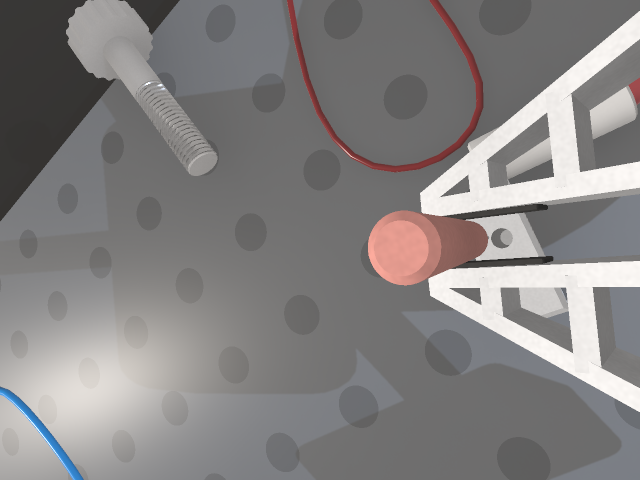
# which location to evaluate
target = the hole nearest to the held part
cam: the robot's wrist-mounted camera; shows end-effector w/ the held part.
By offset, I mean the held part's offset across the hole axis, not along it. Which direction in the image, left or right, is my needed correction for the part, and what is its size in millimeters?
Right, 3 mm
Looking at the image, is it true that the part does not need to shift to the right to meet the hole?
No
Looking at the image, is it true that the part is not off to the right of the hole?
Yes
